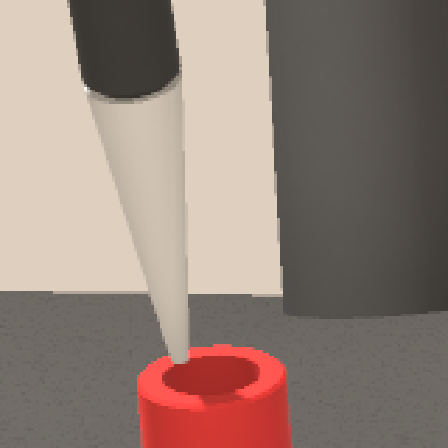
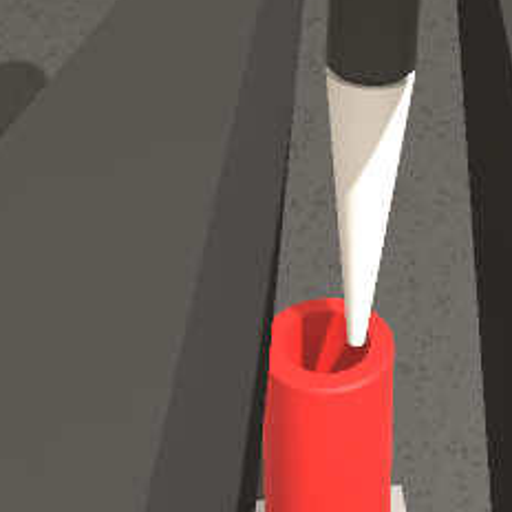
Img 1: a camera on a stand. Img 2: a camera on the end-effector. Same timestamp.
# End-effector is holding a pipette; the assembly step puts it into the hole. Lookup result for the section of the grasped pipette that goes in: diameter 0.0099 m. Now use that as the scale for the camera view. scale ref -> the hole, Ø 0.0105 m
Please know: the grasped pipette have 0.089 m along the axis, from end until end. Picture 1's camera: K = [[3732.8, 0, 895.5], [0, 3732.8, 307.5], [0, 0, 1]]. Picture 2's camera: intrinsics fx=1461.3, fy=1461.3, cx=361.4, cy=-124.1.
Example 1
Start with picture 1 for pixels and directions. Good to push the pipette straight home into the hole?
No. Swing the pipette's back end 4° right and 9° away from the camera, pivoting on its tip. Move the pipette 3 mm right and 2 mm toward the camera. Then push it straight in.
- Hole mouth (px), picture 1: (211, 374)
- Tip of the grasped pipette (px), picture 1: (180, 358)
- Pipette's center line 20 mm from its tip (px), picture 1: (153, 199)
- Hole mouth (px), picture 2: (326, 341)
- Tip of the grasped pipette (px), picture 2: (356, 341)
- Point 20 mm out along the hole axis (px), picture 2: (326, 204)
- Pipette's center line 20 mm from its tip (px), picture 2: (364, 187)
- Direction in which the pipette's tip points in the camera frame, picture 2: [-0.05, 0.96, 0.27]
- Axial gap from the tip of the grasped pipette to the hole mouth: 1 mm
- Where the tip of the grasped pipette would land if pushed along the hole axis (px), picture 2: (356, 349)
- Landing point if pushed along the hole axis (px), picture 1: (181, 369)
